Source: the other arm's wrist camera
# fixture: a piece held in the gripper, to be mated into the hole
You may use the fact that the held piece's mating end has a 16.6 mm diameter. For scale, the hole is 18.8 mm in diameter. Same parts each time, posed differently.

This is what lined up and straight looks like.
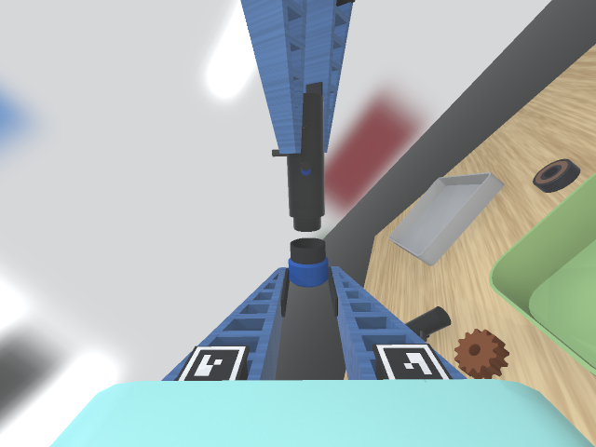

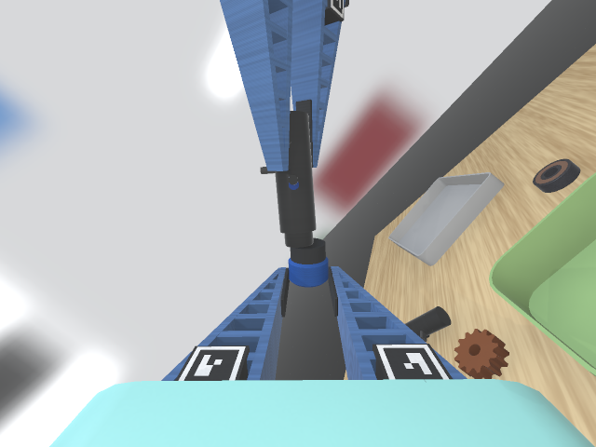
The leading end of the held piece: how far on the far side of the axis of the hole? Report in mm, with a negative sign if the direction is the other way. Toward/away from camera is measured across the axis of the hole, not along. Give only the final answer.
-5.6

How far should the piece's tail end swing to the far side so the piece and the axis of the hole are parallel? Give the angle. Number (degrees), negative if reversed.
-7
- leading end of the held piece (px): (299, 244)
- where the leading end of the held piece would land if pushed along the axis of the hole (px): (299, 246)

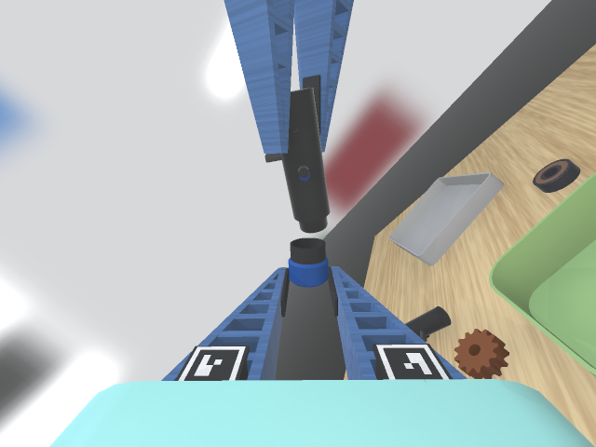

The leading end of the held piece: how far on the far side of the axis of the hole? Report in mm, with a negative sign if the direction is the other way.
-2.1

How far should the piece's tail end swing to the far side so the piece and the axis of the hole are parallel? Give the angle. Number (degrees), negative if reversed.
14
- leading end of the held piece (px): (313, 226)
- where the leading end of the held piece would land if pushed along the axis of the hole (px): (314, 244)

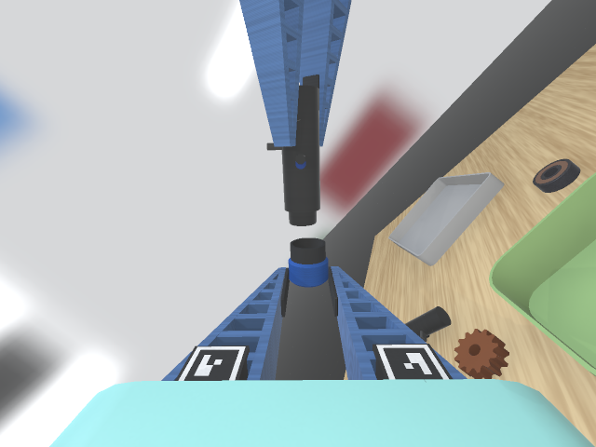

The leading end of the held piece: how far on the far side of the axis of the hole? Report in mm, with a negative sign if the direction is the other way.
-0.1

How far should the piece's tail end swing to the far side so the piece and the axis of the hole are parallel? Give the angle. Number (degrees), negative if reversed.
1
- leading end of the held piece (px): (302, 222)
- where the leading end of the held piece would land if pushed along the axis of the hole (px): (303, 243)

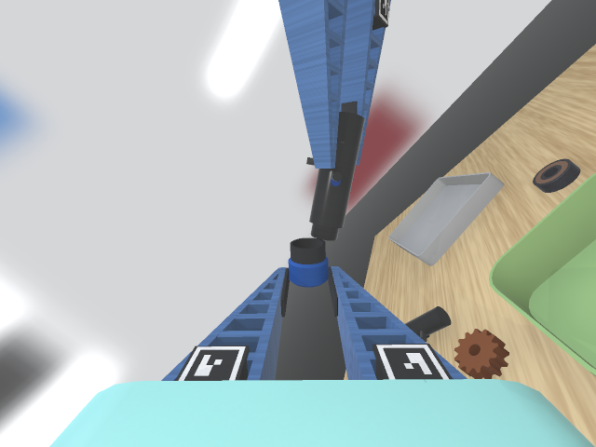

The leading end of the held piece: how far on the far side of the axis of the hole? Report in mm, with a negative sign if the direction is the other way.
4.6

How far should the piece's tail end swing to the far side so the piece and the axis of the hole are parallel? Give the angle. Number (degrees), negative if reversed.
-7
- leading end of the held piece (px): (323, 237)
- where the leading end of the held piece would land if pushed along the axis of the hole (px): (323, 240)

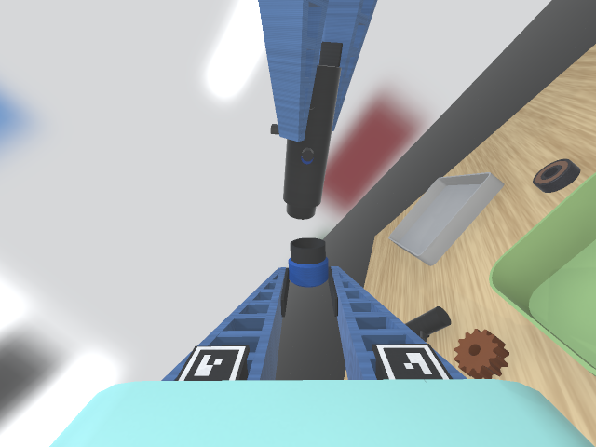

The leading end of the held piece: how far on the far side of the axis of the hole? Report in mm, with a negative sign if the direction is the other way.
-6.0

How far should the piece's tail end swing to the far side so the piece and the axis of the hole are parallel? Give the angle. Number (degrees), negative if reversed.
17
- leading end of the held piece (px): (300, 212)
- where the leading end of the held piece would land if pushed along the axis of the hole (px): (301, 246)

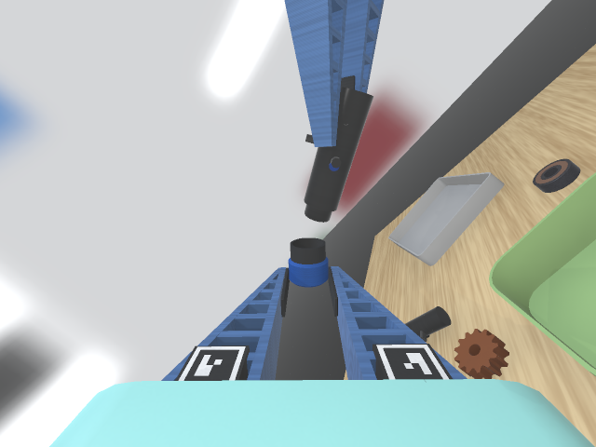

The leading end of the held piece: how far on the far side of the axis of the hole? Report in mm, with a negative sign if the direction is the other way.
9.0

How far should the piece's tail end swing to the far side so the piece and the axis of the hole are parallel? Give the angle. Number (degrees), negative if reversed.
9
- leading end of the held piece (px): (316, 216)
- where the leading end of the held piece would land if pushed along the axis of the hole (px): (317, 238)

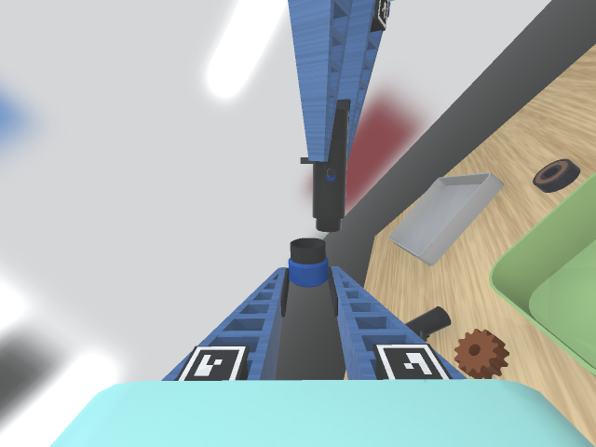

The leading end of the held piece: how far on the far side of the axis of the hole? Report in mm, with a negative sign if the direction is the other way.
16.6

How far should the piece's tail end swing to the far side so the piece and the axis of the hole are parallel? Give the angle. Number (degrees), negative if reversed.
-1
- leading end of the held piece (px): (328, 229)
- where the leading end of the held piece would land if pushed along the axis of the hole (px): (328, 234)
